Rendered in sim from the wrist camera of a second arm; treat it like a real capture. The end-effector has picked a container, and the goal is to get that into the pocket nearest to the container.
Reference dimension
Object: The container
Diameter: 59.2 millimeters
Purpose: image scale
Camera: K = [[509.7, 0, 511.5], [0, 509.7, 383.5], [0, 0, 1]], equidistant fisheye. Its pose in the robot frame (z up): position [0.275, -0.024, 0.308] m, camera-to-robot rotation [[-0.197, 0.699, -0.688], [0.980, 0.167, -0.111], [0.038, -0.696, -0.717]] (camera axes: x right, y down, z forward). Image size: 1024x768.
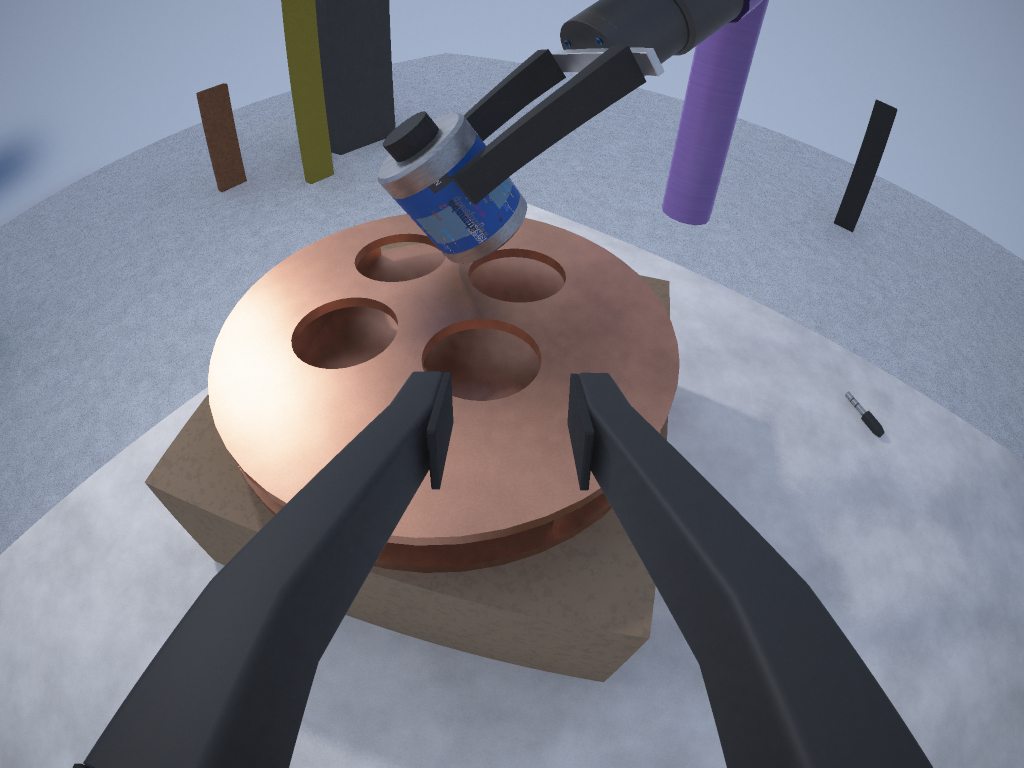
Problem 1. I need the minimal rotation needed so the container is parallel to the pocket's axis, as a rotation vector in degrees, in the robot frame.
[-32, -12, 0]

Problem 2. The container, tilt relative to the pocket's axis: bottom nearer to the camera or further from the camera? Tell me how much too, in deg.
6.5° further

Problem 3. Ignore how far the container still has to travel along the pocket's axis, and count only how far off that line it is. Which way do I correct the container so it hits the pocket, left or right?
right

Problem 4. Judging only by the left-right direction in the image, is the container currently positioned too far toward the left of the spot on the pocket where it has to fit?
Yes

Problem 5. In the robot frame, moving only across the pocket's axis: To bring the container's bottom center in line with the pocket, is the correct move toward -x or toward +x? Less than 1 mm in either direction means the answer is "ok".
+x

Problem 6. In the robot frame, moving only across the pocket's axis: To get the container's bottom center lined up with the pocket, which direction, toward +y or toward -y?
+y

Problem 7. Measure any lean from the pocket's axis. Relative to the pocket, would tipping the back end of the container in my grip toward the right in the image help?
Yes

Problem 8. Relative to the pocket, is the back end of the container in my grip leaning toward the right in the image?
No

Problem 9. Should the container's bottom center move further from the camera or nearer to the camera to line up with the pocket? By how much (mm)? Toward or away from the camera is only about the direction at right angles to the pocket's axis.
12.2 mm nearer

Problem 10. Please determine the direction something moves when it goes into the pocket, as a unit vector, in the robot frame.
[0.00, 0.00, -1.00]

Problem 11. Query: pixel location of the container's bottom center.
(487, 229)

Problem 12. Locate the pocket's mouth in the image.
(517, 273)

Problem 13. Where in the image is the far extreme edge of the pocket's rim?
(516, 248)

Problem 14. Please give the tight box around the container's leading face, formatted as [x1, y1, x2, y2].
[450, 199, 525, 263]

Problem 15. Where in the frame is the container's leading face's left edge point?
(450, 248)

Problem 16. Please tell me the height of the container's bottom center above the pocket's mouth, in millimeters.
23.7

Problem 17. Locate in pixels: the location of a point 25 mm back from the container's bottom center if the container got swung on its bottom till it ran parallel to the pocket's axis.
(487, 192)

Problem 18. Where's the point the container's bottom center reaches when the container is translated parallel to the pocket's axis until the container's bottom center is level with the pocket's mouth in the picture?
(486, 262)

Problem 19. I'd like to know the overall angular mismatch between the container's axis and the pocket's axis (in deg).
34.1
